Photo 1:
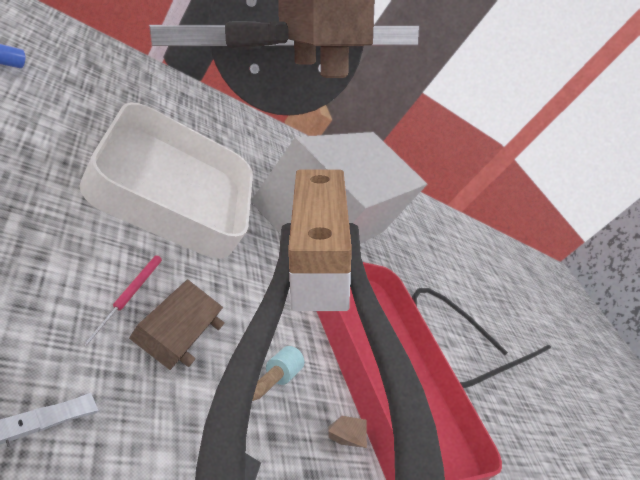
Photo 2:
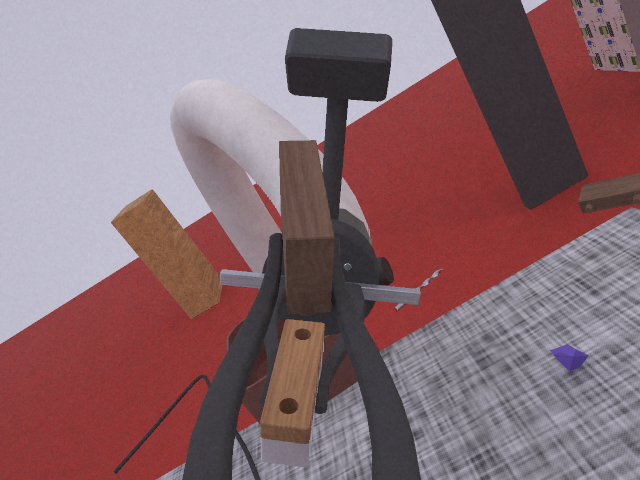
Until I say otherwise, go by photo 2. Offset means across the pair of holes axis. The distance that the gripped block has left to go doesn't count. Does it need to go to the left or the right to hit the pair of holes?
left

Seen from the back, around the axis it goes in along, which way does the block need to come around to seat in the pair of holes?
Clockwise

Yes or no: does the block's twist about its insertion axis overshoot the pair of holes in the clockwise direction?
No

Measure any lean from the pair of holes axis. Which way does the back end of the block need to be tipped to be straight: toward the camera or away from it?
The back end needs to be tipped away from the camera.

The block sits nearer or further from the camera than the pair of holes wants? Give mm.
Further, 5.4 mm.

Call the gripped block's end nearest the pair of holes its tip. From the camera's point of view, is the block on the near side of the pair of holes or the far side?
The far side.

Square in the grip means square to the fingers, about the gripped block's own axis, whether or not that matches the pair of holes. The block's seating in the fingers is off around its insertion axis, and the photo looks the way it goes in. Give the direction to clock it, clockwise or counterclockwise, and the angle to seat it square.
clockwise, 5°

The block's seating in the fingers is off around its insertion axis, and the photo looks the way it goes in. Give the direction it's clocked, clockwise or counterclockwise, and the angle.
counterclockwise, 5°
